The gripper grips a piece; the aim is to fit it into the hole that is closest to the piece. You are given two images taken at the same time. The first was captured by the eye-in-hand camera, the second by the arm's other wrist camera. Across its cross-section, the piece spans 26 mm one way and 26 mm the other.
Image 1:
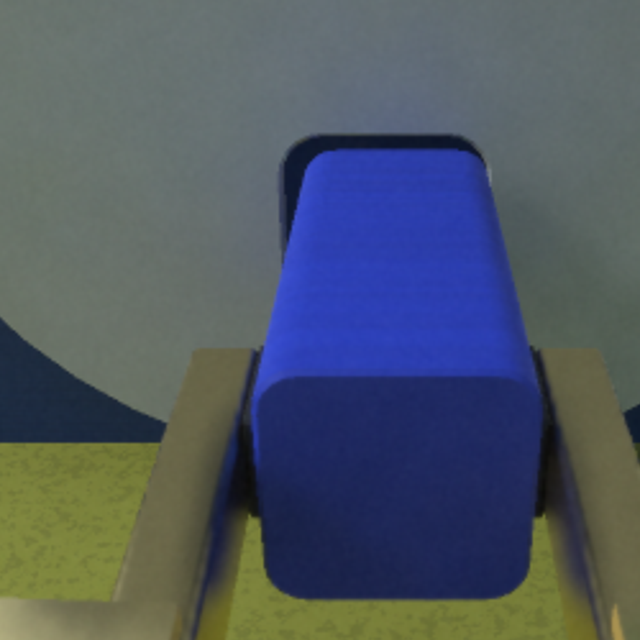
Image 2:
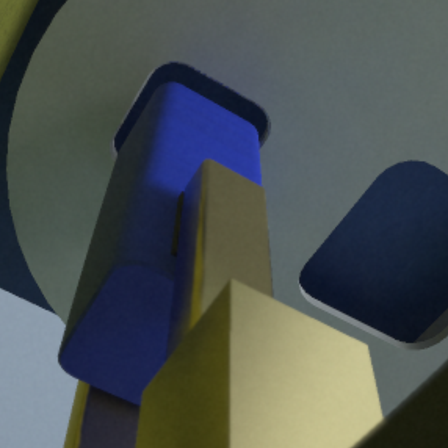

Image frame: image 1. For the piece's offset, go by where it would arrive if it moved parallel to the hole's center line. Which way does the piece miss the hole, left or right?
right
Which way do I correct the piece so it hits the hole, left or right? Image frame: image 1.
left
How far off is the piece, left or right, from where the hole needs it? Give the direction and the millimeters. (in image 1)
1.7 mm right
